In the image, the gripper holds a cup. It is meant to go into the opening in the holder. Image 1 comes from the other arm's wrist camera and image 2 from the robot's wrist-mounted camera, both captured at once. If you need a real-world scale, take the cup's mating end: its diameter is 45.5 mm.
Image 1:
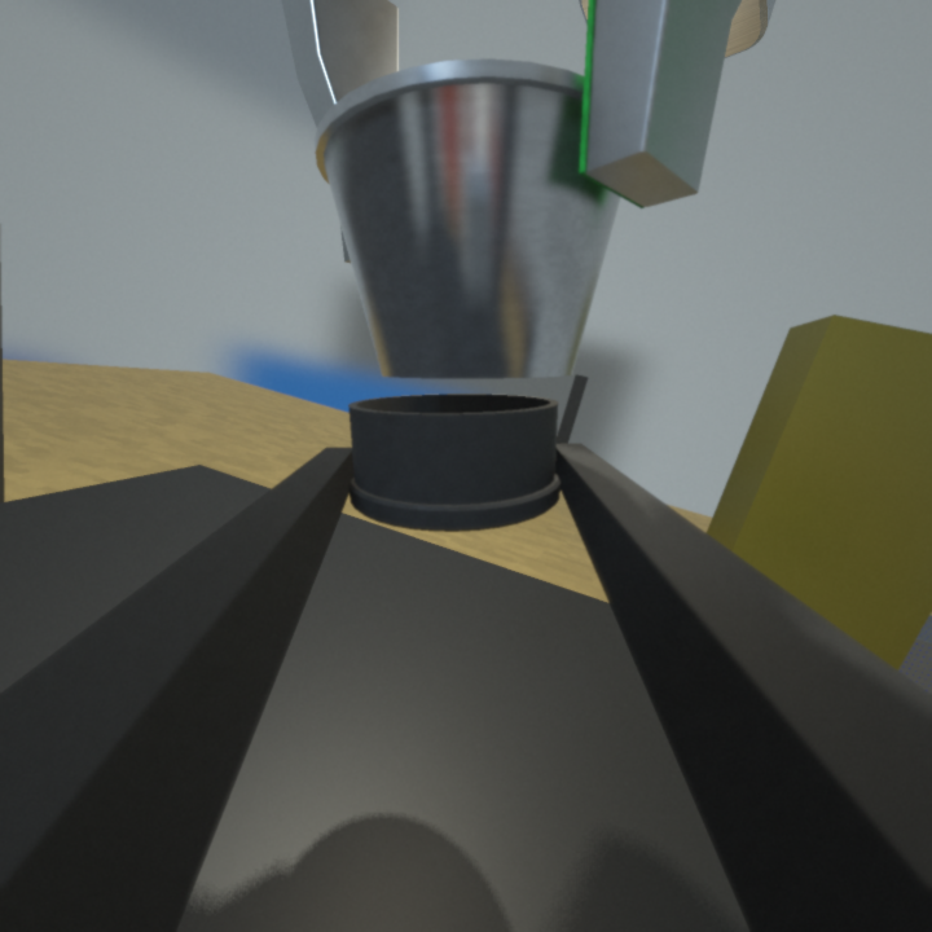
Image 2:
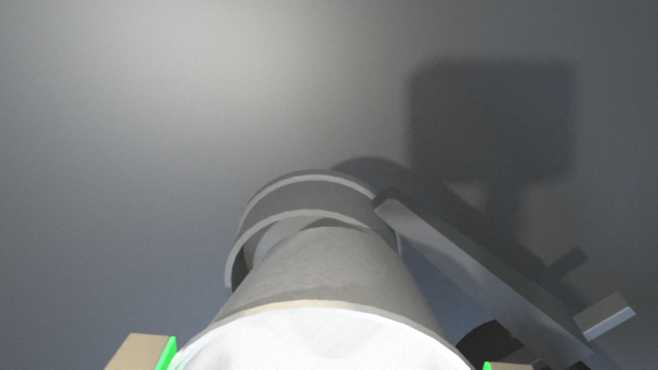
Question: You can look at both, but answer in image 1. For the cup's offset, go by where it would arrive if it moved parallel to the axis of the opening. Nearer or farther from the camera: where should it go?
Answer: farther

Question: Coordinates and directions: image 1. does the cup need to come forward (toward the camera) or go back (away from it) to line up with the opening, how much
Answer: back, 2.5 mm

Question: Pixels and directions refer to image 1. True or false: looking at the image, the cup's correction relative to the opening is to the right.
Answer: False
